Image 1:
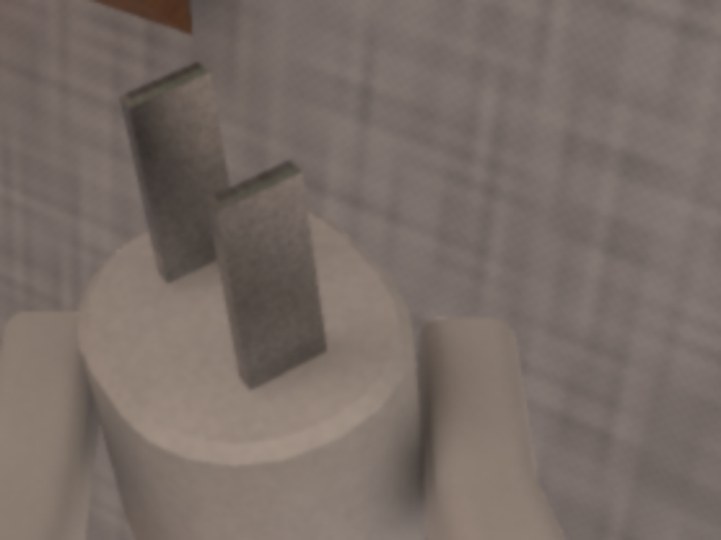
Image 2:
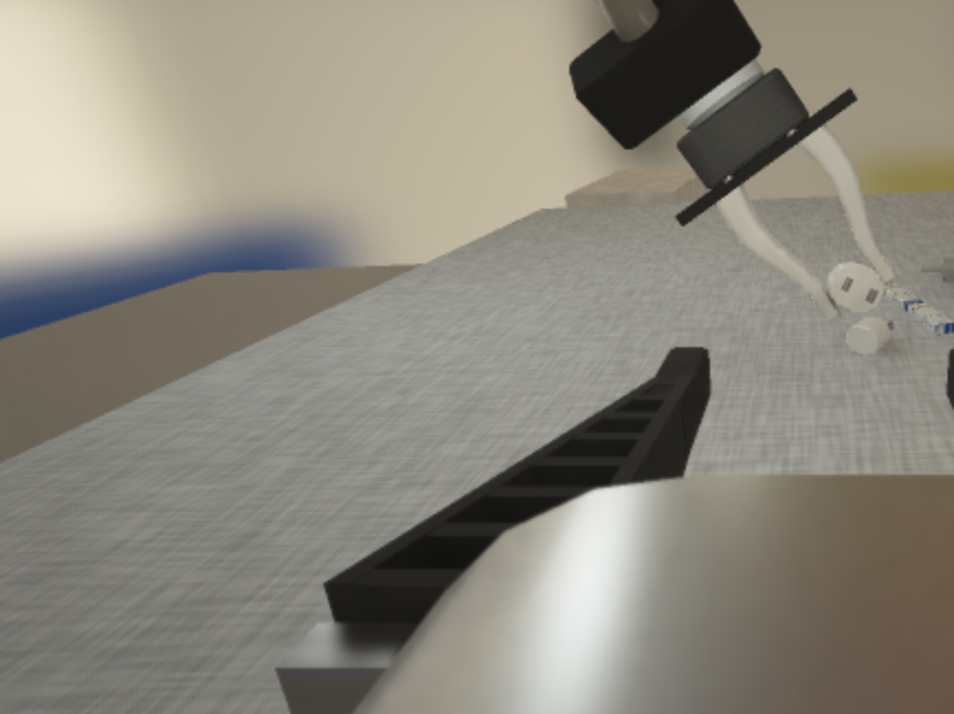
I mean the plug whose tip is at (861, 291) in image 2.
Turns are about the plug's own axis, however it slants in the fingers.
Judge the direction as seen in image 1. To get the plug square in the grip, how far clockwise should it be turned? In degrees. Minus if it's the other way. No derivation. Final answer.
30

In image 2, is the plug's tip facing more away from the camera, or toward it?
Toward

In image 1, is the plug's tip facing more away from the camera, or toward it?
Toward

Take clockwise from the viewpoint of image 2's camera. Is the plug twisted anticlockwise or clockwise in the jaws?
Anticlockwise
